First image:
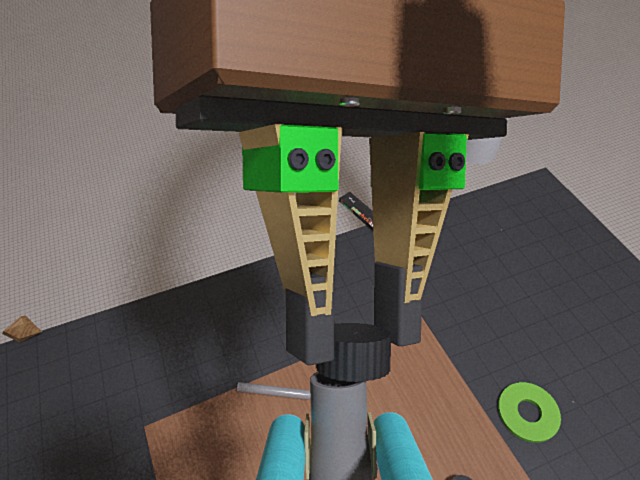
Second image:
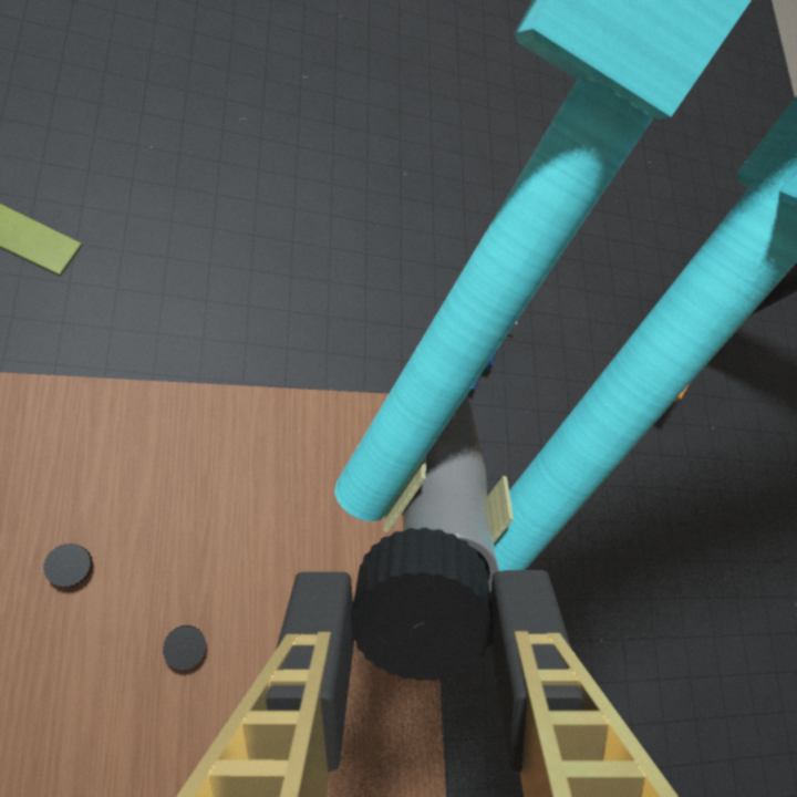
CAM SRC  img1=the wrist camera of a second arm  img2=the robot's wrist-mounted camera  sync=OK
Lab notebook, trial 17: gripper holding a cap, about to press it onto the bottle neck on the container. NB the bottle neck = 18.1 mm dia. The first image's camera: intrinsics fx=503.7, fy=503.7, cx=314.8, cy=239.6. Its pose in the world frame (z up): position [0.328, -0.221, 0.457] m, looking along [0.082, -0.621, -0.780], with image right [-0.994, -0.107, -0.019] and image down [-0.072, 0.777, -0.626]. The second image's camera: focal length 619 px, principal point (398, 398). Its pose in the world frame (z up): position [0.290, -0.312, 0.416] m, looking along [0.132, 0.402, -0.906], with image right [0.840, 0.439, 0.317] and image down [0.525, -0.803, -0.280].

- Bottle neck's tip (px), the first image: (338, 377)
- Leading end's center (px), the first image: (352, 368)
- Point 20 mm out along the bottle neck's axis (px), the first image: (336, 316)
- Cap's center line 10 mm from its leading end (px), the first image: (353, 337)
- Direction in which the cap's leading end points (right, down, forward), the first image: [-0.01, 1.00, 0.09]
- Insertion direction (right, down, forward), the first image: [0.02, 0.99, 0.11]
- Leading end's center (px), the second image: (422, 580)
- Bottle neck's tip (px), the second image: (450, 574)
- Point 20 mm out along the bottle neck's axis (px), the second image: (459, 659)
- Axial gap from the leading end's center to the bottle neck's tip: 0.2 cm
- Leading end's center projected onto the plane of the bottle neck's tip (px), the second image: (422, 573)
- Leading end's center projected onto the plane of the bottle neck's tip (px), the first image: (352, 374)

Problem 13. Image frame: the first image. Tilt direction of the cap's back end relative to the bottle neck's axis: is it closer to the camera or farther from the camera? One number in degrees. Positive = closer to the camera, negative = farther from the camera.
-1

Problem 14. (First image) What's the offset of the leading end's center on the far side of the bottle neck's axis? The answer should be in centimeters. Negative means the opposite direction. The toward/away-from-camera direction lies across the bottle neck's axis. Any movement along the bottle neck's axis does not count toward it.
+0.2

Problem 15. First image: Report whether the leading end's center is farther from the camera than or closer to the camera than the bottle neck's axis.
Farther

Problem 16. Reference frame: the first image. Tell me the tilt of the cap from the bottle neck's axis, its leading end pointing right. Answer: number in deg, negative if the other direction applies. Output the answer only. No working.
-2

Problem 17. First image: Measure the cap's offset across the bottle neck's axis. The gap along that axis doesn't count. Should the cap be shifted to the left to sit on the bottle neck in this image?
Yes

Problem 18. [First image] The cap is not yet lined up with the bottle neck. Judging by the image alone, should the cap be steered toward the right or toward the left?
Toward the left
